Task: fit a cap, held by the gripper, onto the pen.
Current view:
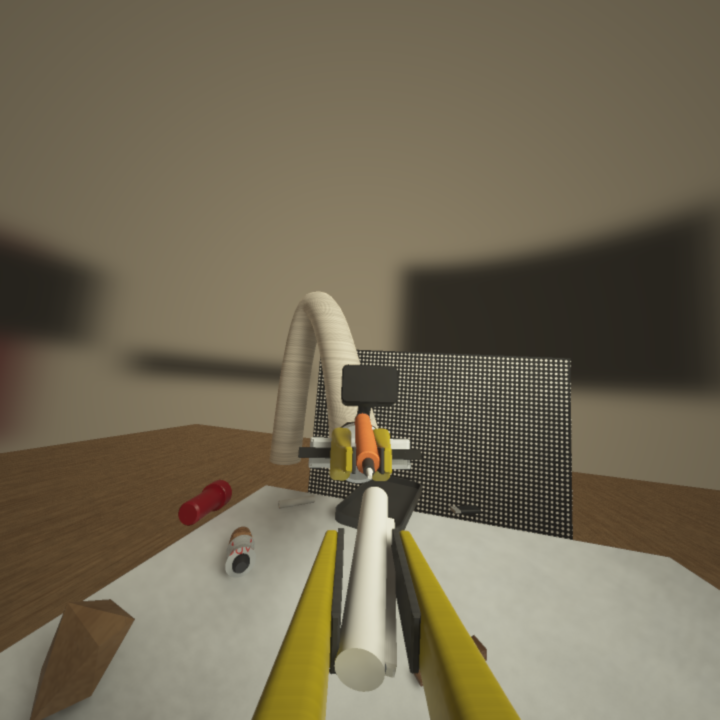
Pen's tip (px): [369, 477]
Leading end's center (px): [375, 498]
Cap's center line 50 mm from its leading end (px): [360, 659]
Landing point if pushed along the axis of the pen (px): [372, 482]

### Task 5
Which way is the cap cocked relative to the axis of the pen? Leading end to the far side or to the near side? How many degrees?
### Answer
Near side, 2 deg

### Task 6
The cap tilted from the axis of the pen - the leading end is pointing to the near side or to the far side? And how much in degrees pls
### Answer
Near side, 2 deg

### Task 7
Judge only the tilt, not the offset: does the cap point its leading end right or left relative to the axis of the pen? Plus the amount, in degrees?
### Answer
Right, 9 deg

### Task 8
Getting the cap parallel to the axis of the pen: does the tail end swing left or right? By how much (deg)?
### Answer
Right, 9 deg

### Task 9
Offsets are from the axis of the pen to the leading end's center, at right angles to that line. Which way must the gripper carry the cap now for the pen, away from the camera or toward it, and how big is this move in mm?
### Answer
Toward the camera, 3 mm.

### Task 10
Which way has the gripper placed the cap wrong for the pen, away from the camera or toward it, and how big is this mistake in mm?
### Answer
Away from the camera, 3 mm.
